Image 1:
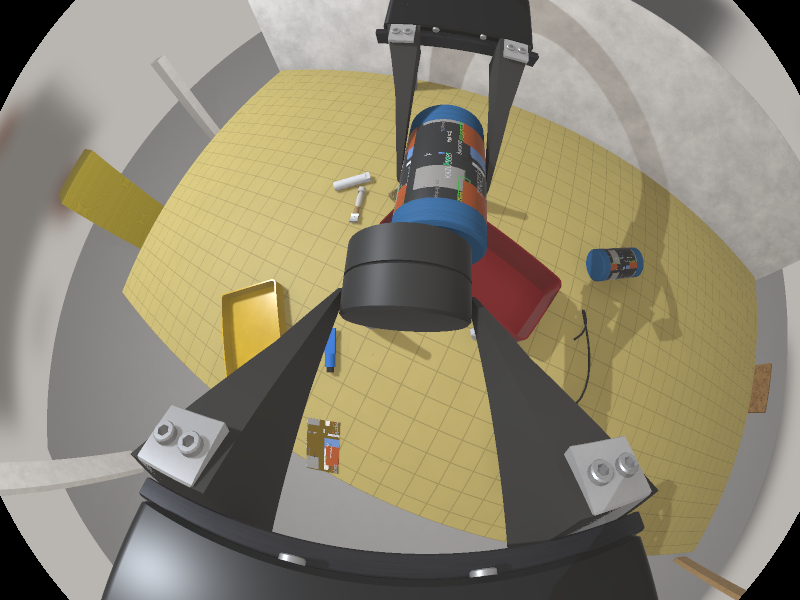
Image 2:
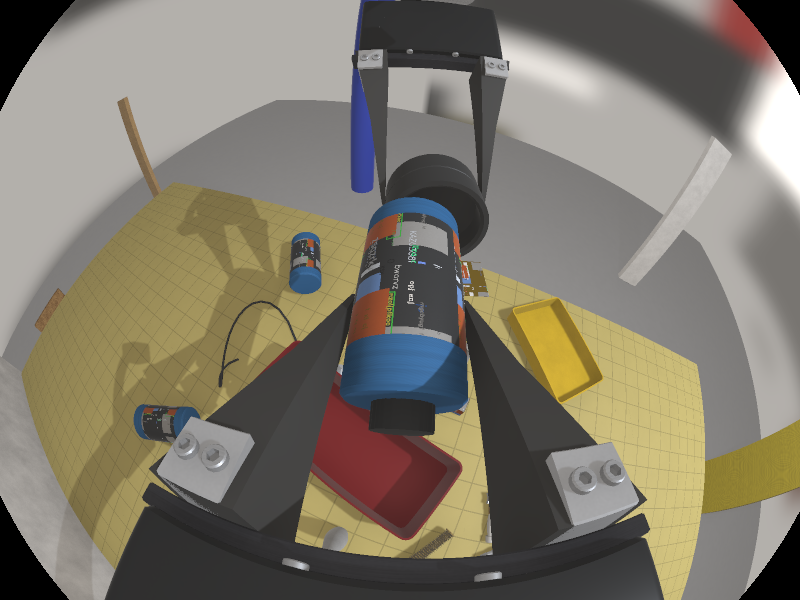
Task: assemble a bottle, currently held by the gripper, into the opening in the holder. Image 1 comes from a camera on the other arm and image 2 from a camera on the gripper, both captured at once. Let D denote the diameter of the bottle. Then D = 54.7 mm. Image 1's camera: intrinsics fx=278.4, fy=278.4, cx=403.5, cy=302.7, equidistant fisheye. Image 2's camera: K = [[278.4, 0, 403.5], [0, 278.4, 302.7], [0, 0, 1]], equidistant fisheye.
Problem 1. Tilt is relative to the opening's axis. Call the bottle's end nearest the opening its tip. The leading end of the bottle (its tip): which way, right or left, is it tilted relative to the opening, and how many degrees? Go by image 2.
Right, 4°
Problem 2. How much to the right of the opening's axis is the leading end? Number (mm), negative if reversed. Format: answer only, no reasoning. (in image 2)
-15.0
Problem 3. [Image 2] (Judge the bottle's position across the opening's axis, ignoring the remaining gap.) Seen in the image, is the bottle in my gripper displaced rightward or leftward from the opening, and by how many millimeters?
Leftward, 15.0 mm
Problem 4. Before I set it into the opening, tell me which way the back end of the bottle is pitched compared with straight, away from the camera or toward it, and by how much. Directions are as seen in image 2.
Away from the camera by 3°
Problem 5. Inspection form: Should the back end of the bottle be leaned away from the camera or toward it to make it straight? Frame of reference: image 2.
The back end should be leaned 3° toward the camera.
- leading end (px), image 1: (437, 250)
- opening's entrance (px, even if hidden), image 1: (409, 252)
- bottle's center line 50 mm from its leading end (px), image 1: (443, 182)
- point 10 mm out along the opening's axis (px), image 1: (410, 236)
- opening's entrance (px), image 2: (437, 226)
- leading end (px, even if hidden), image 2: (413, 230)
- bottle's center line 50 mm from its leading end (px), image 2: (409, 298)
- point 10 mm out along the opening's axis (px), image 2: (438, 237)
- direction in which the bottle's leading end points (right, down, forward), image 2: [0.06, -0.85, 0.53]
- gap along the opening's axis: 3.0 mm
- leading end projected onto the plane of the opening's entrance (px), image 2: (413, 227)
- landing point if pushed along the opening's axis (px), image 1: (436, 255)
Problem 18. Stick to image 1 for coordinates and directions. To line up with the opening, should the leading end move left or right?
left
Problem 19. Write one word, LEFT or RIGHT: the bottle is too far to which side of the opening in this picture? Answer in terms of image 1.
RIGHT
